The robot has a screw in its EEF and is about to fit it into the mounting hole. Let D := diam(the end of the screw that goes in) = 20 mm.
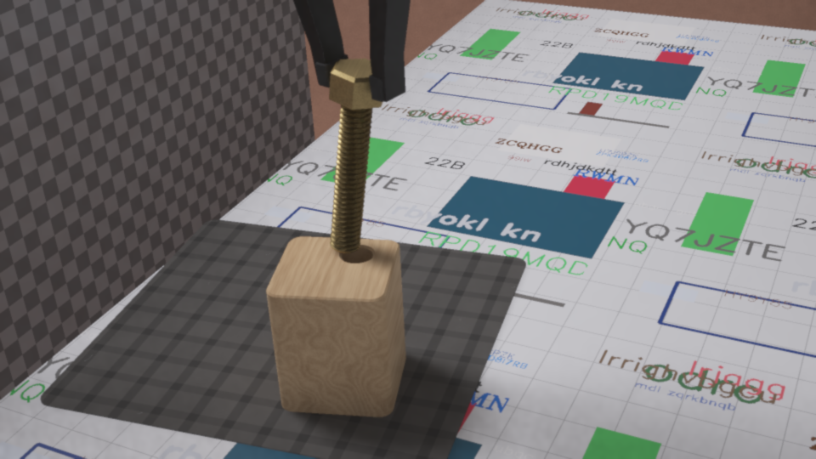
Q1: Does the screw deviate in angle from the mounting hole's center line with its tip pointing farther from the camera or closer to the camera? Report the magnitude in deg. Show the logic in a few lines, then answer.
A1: If it were straight, the screw would be seen about 59° from end-on
It's seen about 58° from end-on
Its tail end leans 59 - 58 = 1° closer to the camera, so its tip points farther from the camera
Answer: 1° farther
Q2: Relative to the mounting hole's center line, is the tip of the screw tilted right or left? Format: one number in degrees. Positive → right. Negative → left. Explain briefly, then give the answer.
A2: Tip at [345, 245]
50 mm back along its center line: [350, 177]
If it were straight, that would be at [338, 176]
The difference has a component of 11.8 px right
At about 1.62 px/mm, that's 11.8 / 1.62 = 7.3 mm
Its tail end leans asin(7.3 / 50) = 8° that way, so its tip points left
Answer: -8
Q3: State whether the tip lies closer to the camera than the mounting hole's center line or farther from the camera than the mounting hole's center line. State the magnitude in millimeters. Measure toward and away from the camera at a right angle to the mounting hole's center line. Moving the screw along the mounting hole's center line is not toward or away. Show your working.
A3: Tip at [345, 245], mounting hole at [357, 253]
Gap along the axis ≈ 1.5 mm
Pushed straight in, it lands at [345, 247]
Its miss has a component of 7.4 px farther from the camera
Scale that way ≈ 0.81 px/mm
Offset = 7.4 / 0.81 = 9.1 mm
Answer: 9.1 mm farther
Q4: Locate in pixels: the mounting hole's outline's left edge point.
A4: [341, 255]
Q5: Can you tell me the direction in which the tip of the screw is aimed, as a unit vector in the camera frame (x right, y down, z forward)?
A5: [-0.10, 0.85, 0.52]
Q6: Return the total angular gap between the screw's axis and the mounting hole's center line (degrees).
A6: 9
